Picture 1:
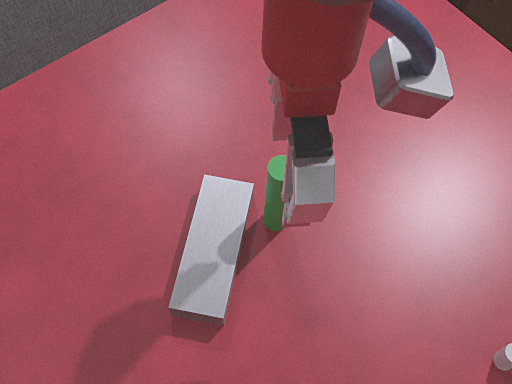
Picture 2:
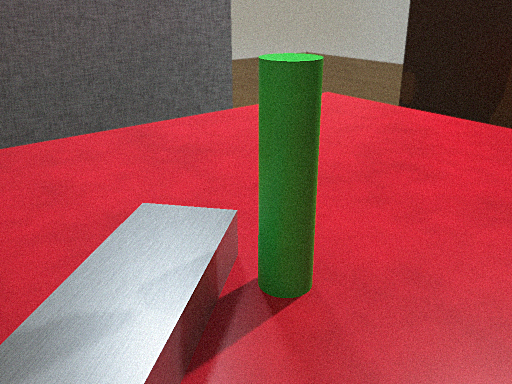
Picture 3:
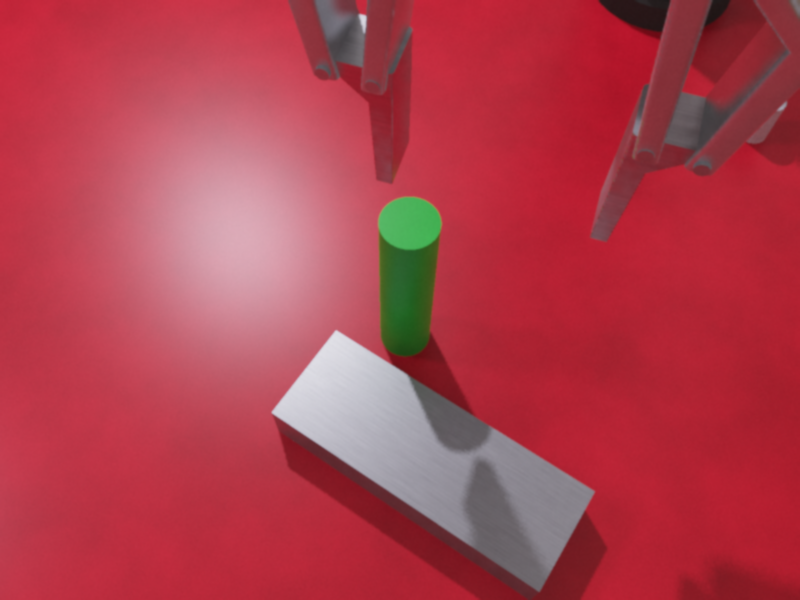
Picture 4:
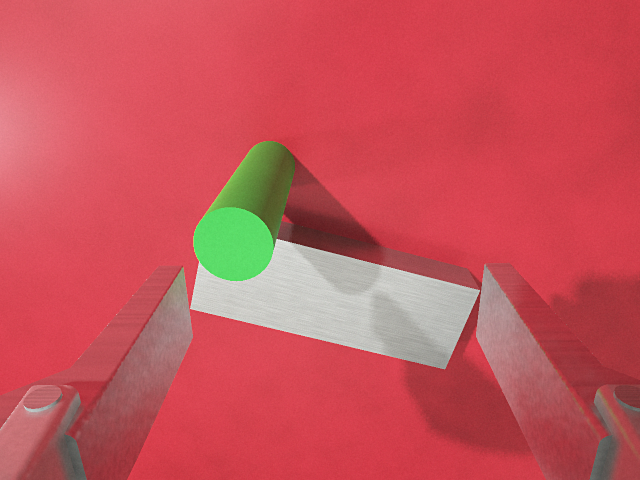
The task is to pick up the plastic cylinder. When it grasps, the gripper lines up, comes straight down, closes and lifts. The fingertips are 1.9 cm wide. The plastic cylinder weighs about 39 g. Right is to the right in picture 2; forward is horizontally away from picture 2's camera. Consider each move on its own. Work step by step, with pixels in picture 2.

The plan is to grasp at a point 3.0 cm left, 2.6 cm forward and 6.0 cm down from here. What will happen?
Open fingertips: [217, 108] and [222, 155]
Their height above the table: 7.1 cm
Way in: clear.
Between the pads: nothing. They close 0.5 cm to the side of it.
Answer: The fingers miss it, and close on air.

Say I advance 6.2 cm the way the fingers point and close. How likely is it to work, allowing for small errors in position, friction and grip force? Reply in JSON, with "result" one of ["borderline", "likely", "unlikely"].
Open fingertips: [288, 127] and [326, 190]
Their height above the table: 6.9 cm
Way in: a finger hits the plastic cylinder at [315, 56].
Answer: {"result": "unlikely"}
